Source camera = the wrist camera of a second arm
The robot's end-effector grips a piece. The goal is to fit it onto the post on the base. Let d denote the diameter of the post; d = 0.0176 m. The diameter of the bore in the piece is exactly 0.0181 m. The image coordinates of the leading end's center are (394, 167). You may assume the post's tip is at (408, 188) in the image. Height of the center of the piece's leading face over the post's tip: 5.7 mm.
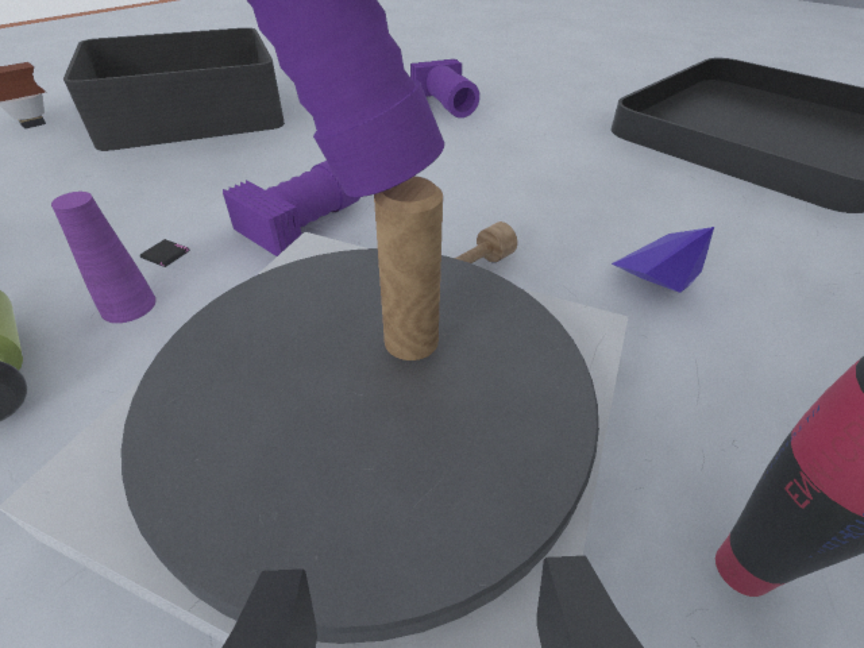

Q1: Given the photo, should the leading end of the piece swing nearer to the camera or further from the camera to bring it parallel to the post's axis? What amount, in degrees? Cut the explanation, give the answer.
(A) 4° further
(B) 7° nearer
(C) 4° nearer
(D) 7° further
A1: D
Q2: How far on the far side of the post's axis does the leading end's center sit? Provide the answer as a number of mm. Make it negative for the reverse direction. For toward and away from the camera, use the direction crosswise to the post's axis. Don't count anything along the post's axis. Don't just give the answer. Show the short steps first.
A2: Leading end at (394, 167), post at (408, 188)
Gap along the axis ≈ 5.7 mm
Pushed straight on, it lands at (395, 188)
Its miss has a component of 0.6 px nearer to the camera
Scale that way ≈ 1.93 px/mm
Offset = 0.6 / 1.93 = 0.3 mm
So: -0.3
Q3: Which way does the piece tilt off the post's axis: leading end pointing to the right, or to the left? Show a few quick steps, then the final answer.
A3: Leading end at (394, 167)
30 mm back along its center line: (331, 37)
If it were straight, that would be at (388, 26)
The difference has a component of 59.4 px to the left
At about 4.91 px/mm, that's 59.4 / 4.91 = 12.1 mm
Its top leans asin(12.1 / 30) = 24° that way, so its leading end points to the right
So: Right
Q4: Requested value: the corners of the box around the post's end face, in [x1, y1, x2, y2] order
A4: [381, 175, 435, 201]
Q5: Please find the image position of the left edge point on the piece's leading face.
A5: (345, 189)
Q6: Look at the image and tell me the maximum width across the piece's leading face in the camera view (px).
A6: 111 px
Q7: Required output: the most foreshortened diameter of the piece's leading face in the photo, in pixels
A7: 33 px
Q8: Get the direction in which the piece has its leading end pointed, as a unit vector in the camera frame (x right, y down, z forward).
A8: [0.40, 0.73, 0.56]
